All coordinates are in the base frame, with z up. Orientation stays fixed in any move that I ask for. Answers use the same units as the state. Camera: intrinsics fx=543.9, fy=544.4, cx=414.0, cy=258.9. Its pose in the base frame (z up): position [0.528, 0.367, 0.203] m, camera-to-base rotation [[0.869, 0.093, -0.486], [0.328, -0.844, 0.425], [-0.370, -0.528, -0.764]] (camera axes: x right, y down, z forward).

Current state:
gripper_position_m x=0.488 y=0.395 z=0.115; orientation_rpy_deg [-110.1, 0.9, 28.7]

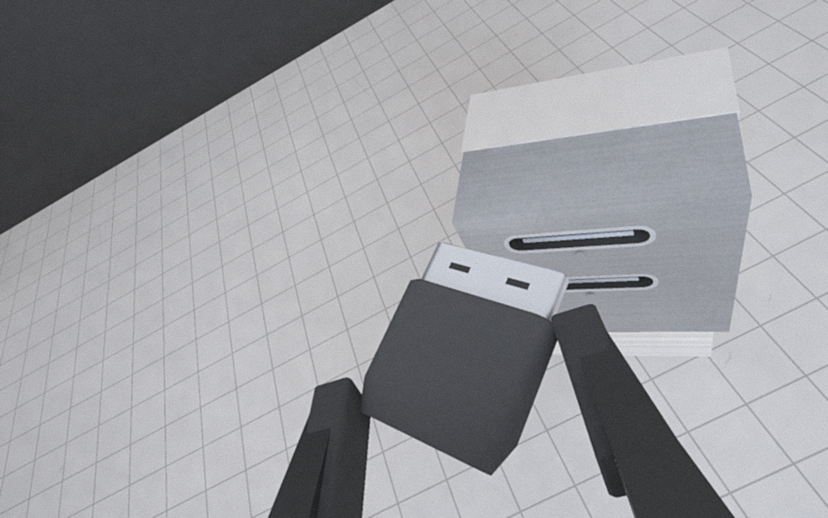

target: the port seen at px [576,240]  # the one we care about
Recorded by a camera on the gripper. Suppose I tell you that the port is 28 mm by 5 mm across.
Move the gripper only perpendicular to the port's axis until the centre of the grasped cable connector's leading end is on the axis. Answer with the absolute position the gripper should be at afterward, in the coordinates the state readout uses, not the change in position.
x=0.500 y=0.397 z=0.105
